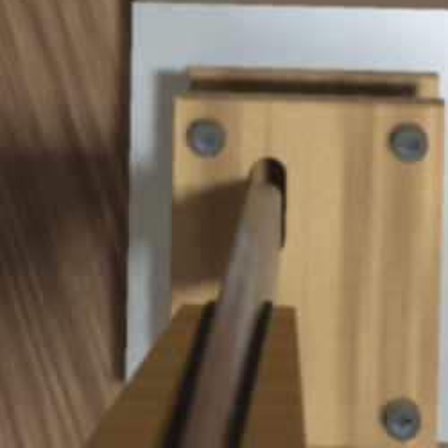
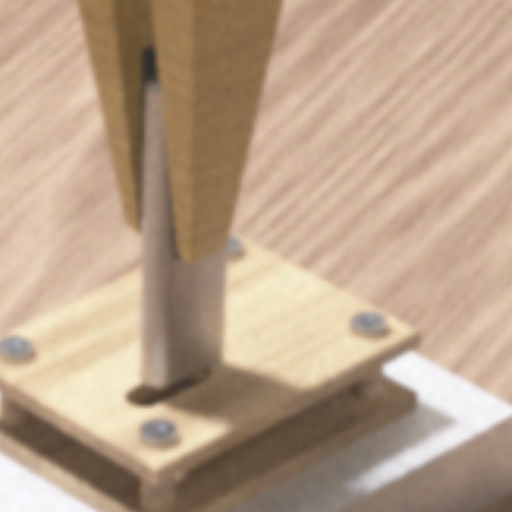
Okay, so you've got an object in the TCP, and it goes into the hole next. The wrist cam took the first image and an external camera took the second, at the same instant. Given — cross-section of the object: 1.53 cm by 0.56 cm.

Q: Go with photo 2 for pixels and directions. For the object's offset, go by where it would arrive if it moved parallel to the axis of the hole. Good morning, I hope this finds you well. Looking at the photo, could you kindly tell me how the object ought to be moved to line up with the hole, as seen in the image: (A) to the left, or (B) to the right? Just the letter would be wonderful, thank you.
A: A
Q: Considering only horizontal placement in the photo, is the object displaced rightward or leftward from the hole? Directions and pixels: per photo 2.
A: It's displaced rightward.
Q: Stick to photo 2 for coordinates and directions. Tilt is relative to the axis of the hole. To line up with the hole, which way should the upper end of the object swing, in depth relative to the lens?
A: Toward the lens
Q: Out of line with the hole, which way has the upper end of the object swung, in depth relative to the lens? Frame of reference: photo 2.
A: Away from the lens
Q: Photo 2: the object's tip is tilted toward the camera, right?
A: yes
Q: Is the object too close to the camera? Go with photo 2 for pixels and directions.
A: No.
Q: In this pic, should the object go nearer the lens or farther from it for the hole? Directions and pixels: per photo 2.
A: Nearer
